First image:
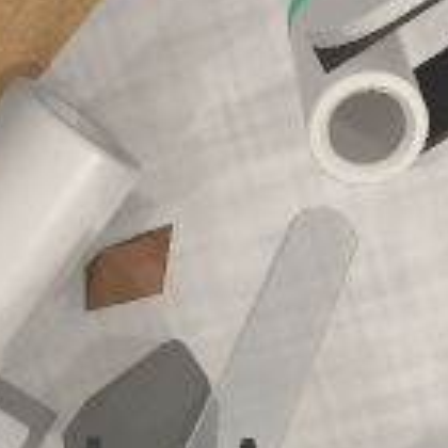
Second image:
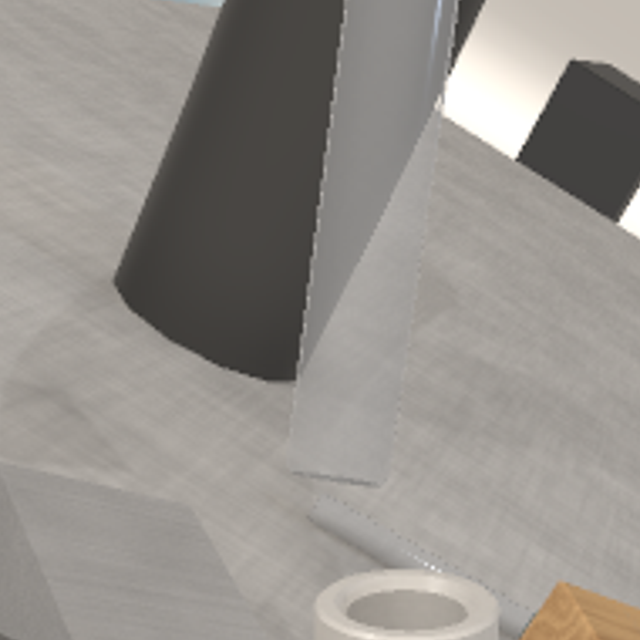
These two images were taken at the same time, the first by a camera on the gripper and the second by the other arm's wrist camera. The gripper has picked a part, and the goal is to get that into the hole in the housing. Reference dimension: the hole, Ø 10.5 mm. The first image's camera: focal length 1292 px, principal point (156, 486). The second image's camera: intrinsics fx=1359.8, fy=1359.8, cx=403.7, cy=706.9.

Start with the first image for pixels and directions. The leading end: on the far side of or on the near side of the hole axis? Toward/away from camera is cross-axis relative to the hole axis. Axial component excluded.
far side

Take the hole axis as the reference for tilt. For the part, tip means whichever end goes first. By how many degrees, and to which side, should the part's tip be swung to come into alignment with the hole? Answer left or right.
16 degrees, left

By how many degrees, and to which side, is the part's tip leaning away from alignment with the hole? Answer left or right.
16 degrees, right
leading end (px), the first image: (323, 235)
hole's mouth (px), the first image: (367, 131)
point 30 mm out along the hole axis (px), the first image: (396, 241)
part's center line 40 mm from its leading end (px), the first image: (251, 408)
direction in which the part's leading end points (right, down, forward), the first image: [0.29, -0.62, 0.73]
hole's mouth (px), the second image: (407, 601)
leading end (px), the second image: (336, 479)
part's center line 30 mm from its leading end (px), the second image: (384, 131)
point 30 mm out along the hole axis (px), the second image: (414, 237)
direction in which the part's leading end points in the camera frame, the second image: [-0.15, 0.97, 0.22]
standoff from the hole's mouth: 7.3 mm
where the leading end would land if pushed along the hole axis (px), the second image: (336, 554)
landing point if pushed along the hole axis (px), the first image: (318, 210)

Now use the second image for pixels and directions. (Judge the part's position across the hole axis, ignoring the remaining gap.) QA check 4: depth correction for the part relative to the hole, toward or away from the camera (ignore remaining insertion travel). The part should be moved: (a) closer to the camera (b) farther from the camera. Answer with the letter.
a

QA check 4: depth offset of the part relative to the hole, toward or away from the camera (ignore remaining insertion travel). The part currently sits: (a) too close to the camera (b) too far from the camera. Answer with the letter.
b

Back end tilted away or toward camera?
away

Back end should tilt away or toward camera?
toward
